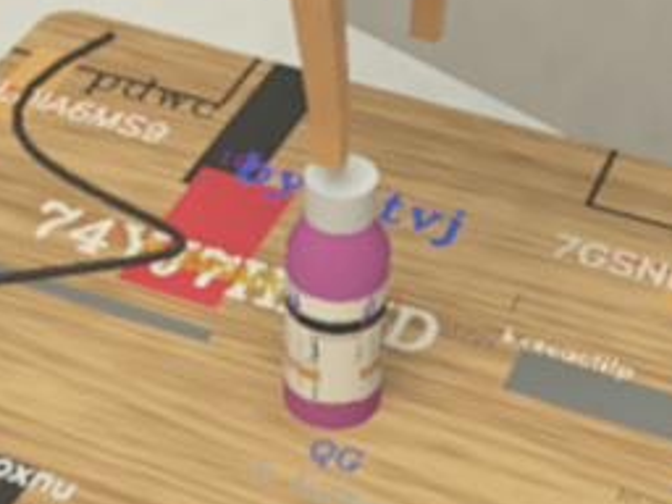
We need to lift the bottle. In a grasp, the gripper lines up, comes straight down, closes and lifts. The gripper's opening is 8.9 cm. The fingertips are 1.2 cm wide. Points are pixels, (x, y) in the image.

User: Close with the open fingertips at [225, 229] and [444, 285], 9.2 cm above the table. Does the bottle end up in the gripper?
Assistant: No
